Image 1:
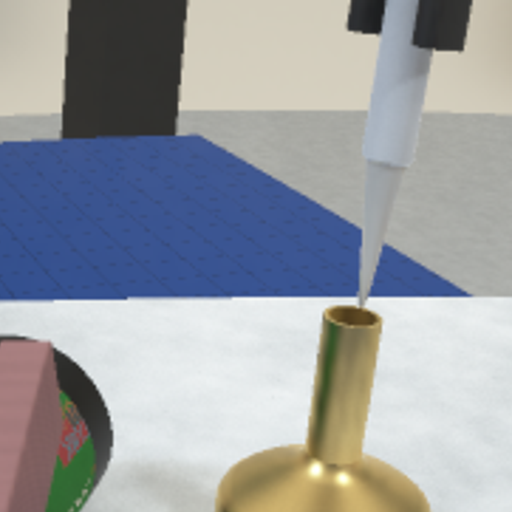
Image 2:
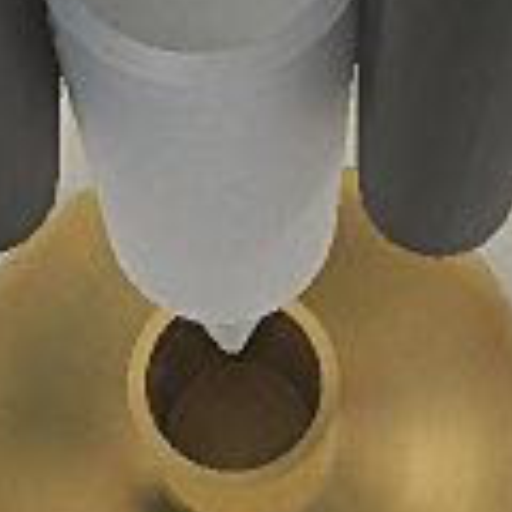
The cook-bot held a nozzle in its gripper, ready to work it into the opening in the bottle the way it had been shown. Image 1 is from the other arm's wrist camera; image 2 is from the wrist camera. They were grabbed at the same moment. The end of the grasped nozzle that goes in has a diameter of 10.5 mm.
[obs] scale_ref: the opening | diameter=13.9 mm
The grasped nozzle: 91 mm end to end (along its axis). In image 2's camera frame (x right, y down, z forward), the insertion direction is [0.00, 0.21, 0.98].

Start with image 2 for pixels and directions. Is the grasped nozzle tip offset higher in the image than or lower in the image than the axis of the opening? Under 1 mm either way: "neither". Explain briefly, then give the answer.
Bottom at (231, 339), opening at (233, 382)
Gap along the axis ≈ 2.6 mm
Pushed straight in, it lands at (232, 343)
Its miss has a component of 39.1 px up in the image
Scale that way ≈ 12.75 px/mm
Offset = 39.1 / 12.75 = 3.1 mm
So: higher
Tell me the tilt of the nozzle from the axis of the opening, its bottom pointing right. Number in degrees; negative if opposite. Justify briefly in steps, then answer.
Bottom at (231, 339)
50 mm back along its center line: (218, 175)
If it were straight, that would be at (217, 214)
The difference has a component of 0.7 px right
At about 17.71 px/mm, that's 0.7 / 17.71 = 0.0 mm
Its top leans asin(0.0 / 50) = 0° that way
So: 0
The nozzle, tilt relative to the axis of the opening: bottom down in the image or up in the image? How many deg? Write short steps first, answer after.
Bottom at (231, 339)
50 mm back along its center line: (218, 175)
If it were straight, that would be at (217, 214)
The difference has a component of 39.4 px up in the image
At about 17.35 px/mm, that's 39.4 / 17.35 = 2.3 mm
Its top leans asin(2.3 / 50) = 3° that way, so its bottom points down in the image
So: 3° down
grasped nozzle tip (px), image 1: (361, 305)
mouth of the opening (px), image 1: (353, 316)
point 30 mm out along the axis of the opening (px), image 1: (368, 211)
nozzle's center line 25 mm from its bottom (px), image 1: (376, 217)
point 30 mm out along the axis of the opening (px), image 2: (226, 326)
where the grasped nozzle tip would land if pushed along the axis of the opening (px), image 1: (360, 314)
